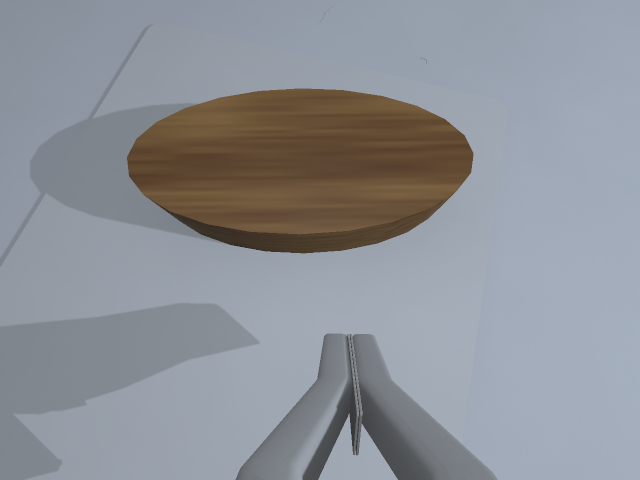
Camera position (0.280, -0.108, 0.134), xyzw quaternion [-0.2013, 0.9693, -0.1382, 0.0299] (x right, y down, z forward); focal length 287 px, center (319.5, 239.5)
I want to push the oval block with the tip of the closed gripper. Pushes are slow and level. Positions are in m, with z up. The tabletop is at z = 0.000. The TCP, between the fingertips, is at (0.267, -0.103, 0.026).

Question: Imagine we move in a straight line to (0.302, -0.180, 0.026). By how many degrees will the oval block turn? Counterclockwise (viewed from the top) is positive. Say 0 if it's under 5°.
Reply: 24

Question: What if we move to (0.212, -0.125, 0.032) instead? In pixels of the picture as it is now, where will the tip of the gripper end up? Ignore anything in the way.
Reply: (532, 360)

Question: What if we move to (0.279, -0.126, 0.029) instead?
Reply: (344, 277)
